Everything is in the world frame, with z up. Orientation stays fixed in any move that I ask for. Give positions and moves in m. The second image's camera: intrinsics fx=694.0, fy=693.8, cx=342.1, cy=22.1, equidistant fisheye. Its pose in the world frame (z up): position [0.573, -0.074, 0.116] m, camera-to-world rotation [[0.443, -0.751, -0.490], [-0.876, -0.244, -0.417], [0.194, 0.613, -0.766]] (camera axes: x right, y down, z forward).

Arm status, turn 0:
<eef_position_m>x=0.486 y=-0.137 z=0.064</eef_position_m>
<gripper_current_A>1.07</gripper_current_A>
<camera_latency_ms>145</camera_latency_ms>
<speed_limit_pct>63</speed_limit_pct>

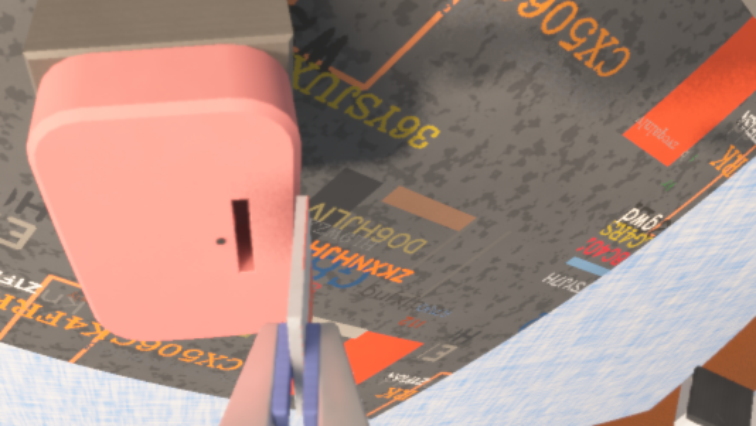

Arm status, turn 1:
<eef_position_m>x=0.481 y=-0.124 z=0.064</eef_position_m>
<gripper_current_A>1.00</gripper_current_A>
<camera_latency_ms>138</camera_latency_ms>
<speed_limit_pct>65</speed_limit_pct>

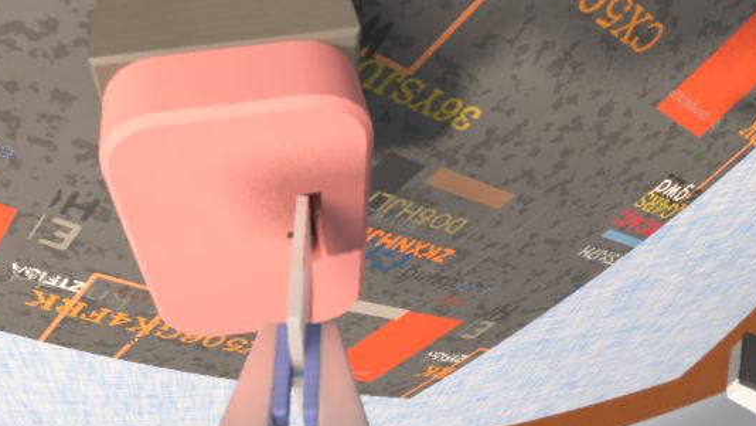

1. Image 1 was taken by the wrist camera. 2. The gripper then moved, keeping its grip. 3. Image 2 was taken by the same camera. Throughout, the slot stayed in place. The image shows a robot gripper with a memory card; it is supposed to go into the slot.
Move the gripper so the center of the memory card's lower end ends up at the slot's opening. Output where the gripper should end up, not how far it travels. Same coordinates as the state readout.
x=0.479 y=-0.128 z=0.058
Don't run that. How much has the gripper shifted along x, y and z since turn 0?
x=-0.005 y=0.013 z=0.000
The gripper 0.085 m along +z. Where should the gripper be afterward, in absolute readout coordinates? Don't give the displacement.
x=0.481 y=-0.124 z=0.149
